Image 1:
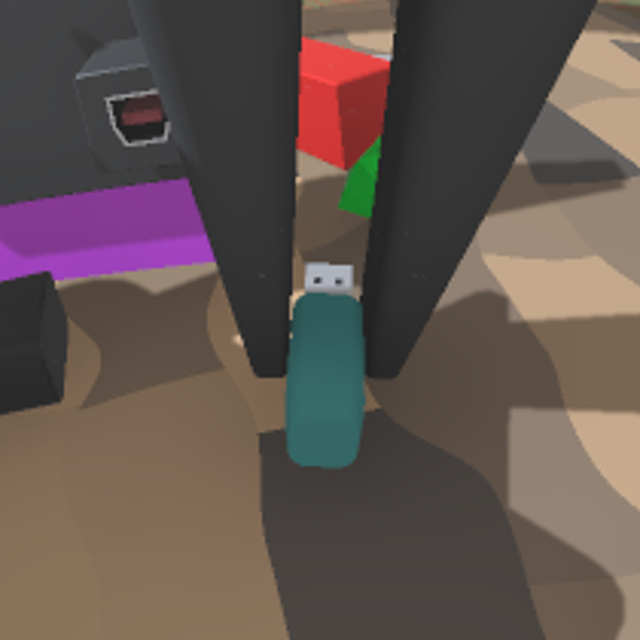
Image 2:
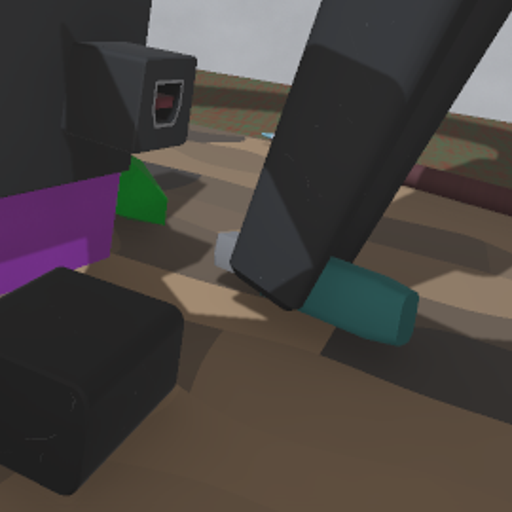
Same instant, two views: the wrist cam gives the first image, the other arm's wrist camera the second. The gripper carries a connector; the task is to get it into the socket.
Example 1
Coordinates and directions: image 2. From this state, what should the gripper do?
Tilt the connector's rear end 2° farther from the camera, pivoting on its tip. Roll it 8° counterclockwise, as seen from its rear end. Move the connector 24.9 mm up in the image and 35.9 mm closer to the camera. Then slide it straight in.
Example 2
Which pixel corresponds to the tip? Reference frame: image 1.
[328, 280]
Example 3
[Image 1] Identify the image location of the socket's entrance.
[140, 118]
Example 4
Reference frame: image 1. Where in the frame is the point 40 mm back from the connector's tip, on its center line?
[323, 437]
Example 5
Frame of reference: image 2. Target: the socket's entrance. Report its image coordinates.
[167, 103]
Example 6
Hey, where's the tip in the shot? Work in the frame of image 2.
[223, 247]
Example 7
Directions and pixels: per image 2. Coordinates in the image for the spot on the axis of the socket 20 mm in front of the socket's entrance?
[258, 126]
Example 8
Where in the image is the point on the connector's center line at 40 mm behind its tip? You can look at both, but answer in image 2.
[402, 316]
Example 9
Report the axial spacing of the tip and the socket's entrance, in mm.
2.4 mm
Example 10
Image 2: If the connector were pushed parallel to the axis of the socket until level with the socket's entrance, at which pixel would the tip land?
[214, 244]
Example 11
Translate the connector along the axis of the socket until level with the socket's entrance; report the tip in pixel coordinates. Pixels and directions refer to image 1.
[327, 273]
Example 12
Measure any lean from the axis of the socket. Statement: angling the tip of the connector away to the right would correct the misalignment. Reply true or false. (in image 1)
false
